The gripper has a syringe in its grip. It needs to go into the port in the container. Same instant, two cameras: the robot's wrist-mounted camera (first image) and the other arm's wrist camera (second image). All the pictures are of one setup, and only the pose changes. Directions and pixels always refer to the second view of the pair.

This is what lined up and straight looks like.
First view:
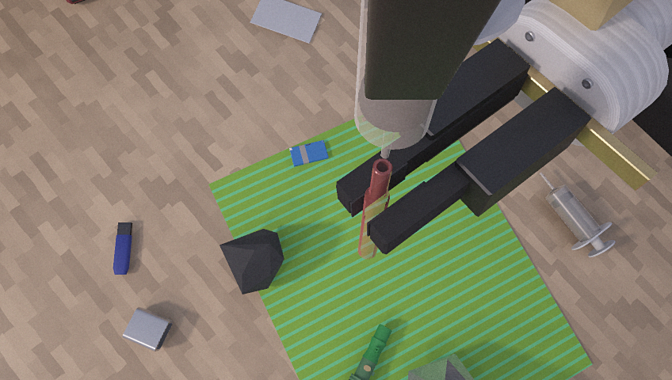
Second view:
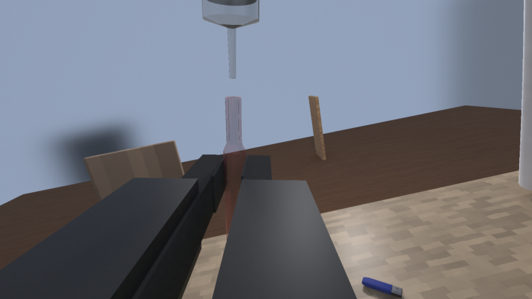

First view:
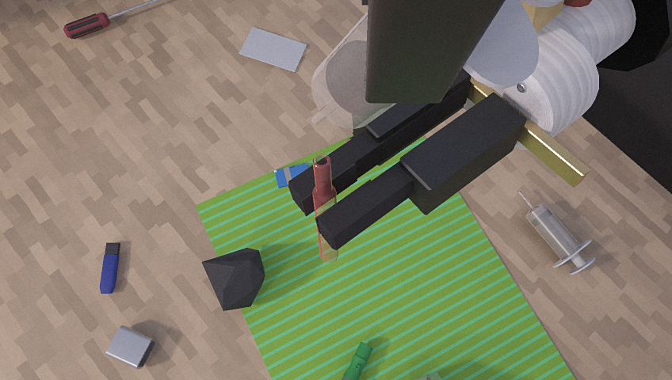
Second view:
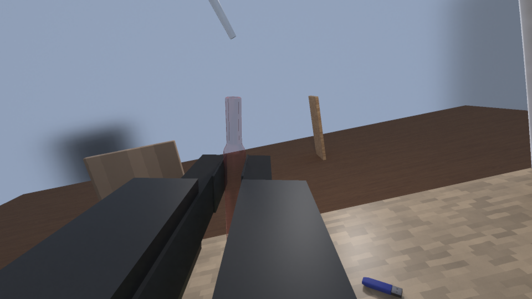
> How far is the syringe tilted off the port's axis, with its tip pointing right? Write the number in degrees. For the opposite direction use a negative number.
29
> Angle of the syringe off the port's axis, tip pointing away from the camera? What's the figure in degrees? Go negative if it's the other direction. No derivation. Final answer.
11
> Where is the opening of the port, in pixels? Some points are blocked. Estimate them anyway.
(233, 97)
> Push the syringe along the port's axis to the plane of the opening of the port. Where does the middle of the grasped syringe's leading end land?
(234, 97)
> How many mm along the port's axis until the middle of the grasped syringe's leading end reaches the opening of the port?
25.2 mm

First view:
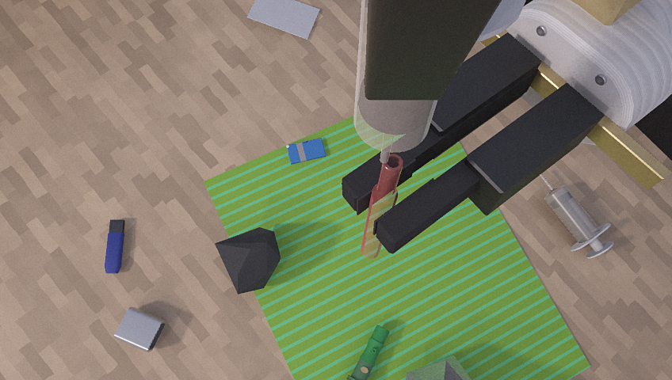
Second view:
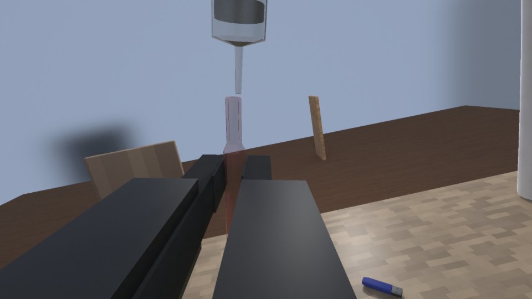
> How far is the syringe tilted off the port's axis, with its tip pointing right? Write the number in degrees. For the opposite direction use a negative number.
-2
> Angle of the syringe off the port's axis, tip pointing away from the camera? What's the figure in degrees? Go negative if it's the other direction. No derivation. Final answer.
1
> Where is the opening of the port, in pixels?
(233, 97)
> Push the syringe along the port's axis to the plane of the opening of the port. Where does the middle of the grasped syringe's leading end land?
(238, 96)
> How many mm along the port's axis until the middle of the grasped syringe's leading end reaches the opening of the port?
1.4 mm

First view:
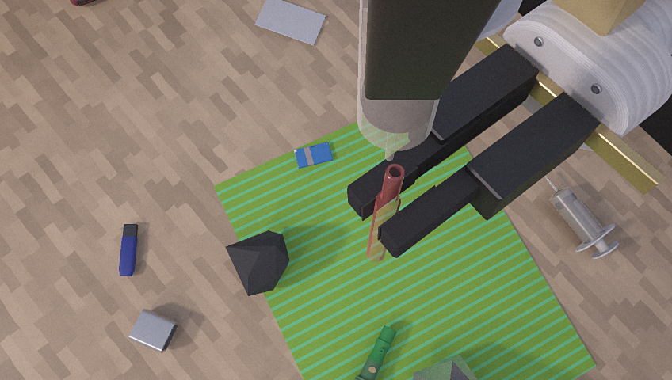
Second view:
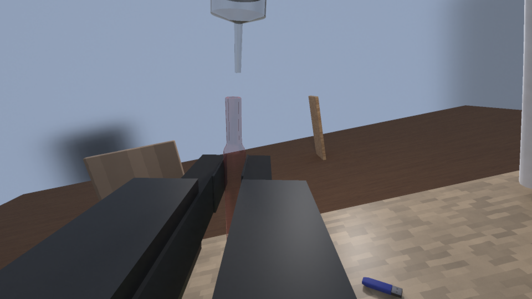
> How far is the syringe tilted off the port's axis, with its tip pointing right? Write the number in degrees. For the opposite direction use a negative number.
-2
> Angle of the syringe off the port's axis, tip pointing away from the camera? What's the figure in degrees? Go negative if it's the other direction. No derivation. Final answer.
-1
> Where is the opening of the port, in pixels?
(233, 97)
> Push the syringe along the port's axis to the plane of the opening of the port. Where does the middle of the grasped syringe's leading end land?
(238, 96)
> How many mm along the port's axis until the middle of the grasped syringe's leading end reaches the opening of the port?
10.8 mm

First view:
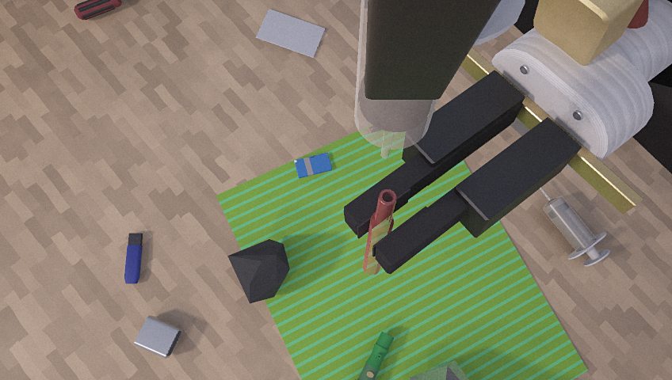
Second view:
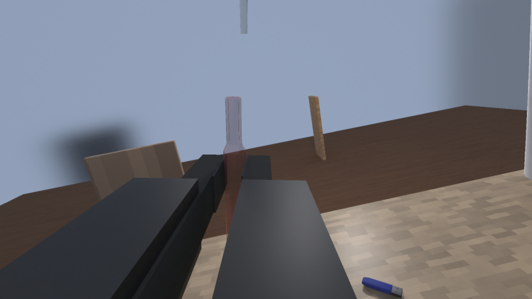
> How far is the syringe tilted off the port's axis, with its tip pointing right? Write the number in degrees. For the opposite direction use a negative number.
0
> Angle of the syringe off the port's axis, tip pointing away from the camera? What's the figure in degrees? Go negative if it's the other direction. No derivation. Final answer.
0
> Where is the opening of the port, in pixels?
(233, 97)
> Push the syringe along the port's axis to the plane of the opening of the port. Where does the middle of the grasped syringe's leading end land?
(244, 97)
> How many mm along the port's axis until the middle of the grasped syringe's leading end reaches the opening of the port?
27.1 mm

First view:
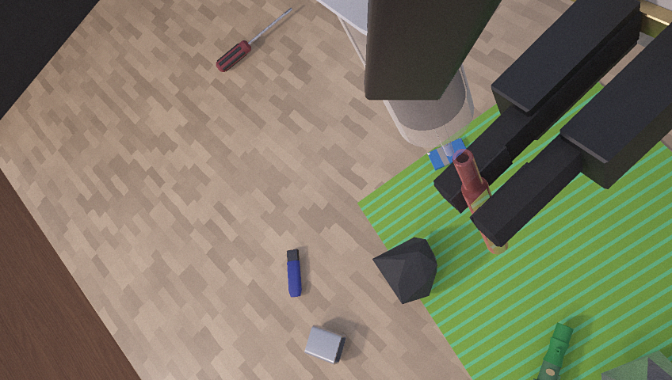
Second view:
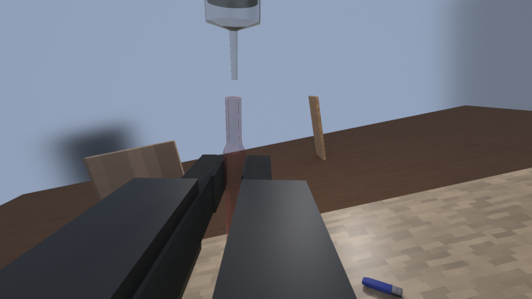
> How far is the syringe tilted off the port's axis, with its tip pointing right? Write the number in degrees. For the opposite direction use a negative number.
0
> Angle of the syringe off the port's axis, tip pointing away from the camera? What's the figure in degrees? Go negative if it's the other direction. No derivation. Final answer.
1
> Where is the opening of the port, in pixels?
(233, 97)
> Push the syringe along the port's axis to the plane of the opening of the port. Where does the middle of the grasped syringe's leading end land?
(234, 96)
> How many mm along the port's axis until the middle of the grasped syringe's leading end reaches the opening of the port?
7.8 mm
